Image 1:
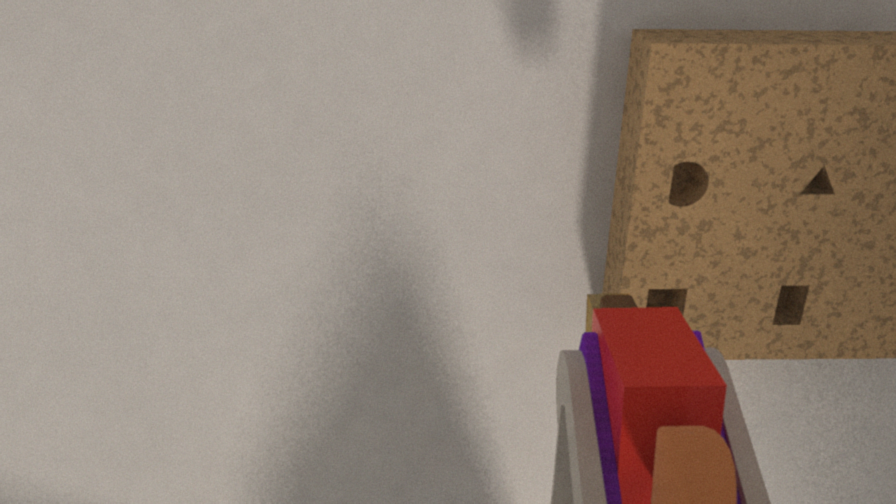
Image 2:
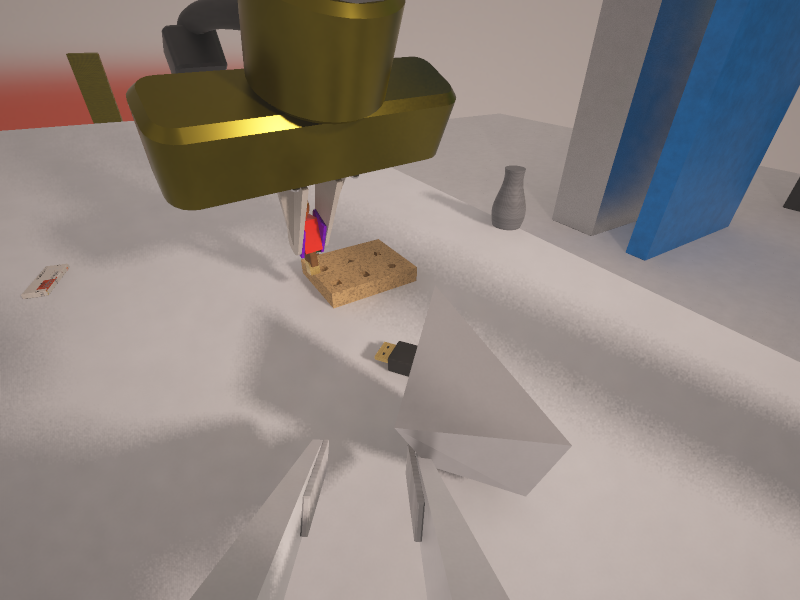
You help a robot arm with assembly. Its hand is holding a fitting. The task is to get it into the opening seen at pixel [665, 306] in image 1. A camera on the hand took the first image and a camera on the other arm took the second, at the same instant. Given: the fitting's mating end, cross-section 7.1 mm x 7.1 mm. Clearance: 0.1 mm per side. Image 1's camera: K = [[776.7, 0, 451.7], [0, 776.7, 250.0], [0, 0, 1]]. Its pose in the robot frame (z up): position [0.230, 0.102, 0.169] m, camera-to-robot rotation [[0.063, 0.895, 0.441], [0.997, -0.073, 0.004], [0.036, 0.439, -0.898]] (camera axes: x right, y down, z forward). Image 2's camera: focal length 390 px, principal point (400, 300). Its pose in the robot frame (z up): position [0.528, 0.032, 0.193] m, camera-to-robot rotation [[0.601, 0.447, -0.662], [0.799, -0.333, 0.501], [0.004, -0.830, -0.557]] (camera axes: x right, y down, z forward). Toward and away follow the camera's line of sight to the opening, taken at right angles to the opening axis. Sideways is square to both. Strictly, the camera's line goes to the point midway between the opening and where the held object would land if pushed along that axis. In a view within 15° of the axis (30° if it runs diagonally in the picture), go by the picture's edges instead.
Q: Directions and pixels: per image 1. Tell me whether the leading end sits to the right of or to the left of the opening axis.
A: Left
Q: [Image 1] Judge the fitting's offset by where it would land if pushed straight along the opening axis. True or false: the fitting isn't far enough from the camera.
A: True
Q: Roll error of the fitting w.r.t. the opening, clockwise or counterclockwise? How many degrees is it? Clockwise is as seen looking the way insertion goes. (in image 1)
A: Counterclockwise, 2°
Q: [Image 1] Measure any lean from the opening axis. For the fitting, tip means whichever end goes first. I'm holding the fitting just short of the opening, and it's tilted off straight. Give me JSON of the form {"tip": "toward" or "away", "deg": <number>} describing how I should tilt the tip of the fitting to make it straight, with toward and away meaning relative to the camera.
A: {"tip": "toward", "deg": 5}
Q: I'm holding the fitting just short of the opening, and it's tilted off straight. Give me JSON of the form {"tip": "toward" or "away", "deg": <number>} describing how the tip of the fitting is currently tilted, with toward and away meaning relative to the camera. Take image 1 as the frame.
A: {"tip": "away", "deg": 5}
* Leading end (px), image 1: (606, 311)
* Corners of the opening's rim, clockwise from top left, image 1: (648, 288), (687, 288), (682, 322), (643, 322)
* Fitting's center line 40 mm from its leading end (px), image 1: (666, 452)
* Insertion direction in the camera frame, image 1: [-0.04, -0.44, 0.90]
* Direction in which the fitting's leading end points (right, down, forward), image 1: [0.00, -0.36, 0.93]
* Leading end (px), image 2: (314, 272)
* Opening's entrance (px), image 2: (336, 282)
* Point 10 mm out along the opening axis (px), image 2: (334, 270)
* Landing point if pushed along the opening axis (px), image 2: (315, 284)
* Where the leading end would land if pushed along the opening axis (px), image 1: (594, 283)
